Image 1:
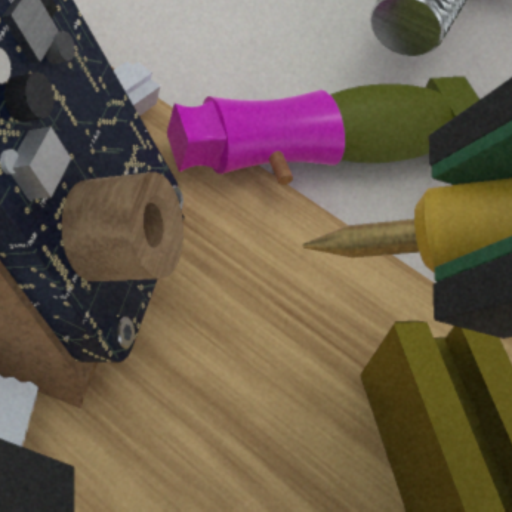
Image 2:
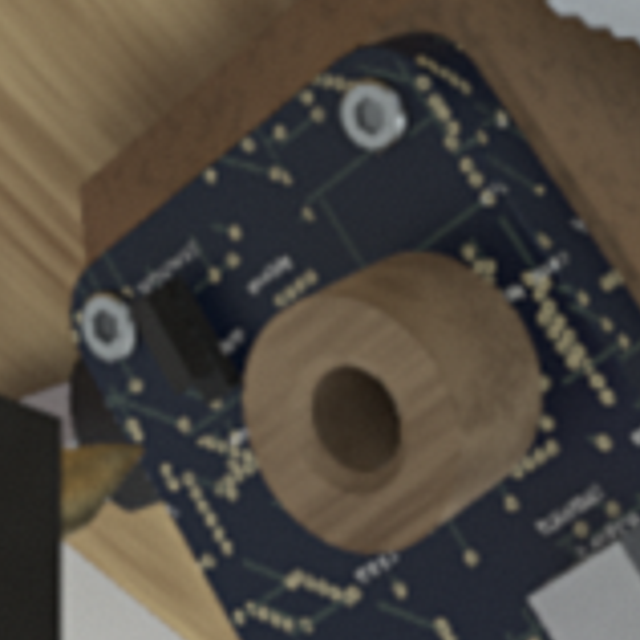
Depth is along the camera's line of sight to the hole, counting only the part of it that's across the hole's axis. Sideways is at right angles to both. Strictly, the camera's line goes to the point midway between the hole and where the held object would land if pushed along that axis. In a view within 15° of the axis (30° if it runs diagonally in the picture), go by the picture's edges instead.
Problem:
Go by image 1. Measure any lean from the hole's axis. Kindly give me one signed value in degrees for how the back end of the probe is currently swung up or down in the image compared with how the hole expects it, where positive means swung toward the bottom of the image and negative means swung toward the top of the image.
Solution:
-2°
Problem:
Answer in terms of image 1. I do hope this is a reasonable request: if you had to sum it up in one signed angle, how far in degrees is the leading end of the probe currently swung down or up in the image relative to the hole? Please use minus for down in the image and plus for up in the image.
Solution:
-2°
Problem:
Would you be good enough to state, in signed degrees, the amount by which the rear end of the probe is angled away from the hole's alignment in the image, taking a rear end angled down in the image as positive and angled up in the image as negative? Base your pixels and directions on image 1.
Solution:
-2°
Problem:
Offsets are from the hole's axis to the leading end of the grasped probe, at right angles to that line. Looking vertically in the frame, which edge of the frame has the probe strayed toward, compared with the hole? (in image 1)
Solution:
The bottom edge
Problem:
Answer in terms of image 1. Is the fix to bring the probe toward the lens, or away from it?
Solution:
Toward the lens, 2.1 mm.
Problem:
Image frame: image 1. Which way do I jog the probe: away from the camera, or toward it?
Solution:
toward
